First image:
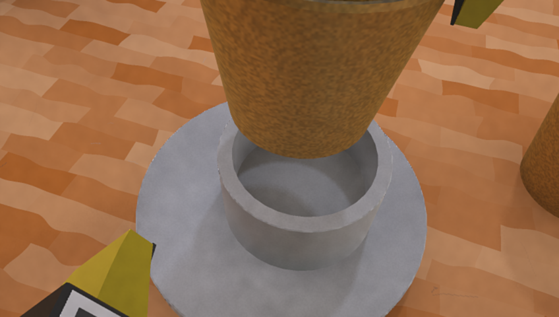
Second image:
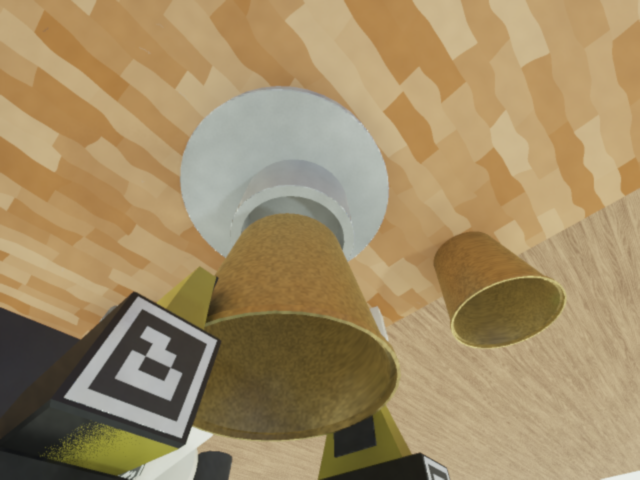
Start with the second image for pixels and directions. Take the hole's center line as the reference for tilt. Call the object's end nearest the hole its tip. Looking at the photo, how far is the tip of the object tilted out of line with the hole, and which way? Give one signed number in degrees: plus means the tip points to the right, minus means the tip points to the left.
-2.0°
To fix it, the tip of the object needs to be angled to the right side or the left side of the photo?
It needs to be angled to the right side.
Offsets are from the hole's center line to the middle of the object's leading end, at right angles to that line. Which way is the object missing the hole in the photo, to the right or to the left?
It's missing it to the left.
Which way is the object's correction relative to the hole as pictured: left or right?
Right
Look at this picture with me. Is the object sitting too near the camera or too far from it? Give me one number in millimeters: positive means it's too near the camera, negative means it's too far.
+6.5 mm
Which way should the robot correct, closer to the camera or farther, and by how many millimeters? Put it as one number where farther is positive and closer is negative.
+6.5 mm
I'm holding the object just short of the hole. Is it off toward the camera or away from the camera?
It's off toward the camera.
